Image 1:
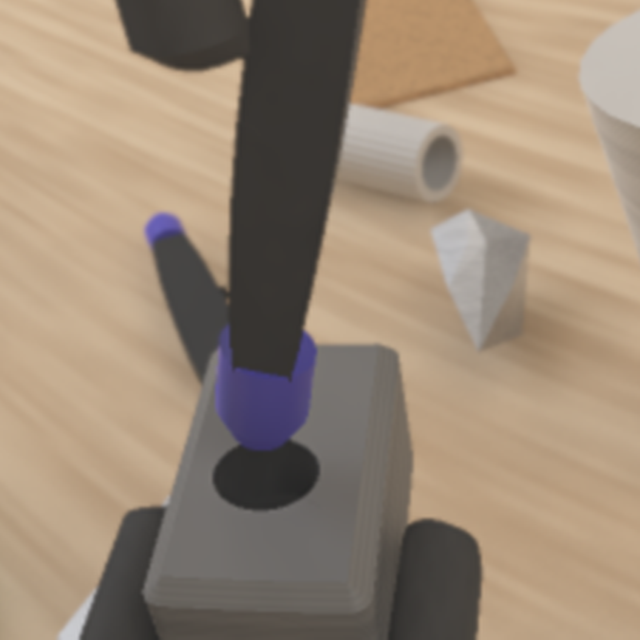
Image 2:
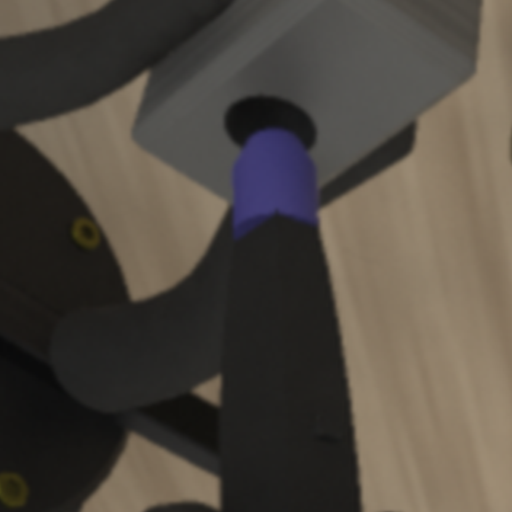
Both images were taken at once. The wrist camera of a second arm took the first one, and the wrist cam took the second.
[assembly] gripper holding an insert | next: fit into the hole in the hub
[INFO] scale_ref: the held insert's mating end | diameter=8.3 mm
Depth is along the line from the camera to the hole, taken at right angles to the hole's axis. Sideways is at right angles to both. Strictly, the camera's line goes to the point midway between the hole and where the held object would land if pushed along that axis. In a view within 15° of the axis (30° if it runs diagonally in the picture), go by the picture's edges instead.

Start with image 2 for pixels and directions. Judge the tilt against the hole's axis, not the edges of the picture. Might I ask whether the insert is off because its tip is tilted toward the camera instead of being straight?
Yes

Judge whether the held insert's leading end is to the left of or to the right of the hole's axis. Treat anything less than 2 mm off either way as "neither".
neither

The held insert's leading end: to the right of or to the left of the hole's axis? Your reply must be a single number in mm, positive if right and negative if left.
+0.7

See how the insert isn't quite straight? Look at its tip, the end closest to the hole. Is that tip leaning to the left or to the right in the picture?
Left

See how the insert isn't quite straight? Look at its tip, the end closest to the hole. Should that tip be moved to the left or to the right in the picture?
Right

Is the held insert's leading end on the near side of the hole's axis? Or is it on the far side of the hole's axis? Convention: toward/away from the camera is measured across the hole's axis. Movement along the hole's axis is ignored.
near side

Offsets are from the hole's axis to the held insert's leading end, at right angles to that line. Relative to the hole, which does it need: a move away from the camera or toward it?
away
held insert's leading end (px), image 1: [259, 430]
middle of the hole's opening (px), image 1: [266, 473]
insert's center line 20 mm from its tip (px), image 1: [278, 256]
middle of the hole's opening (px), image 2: [270, 128]
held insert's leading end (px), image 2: [273, 143]
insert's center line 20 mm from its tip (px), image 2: [280, 326]
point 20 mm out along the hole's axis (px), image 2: [237, 284]
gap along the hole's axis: 3.5 mm
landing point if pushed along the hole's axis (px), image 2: [279, 118]
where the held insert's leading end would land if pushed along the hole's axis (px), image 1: [265, 458]

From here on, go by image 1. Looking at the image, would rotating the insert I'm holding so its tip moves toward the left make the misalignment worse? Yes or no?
Yes

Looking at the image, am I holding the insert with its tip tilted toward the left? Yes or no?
Yes
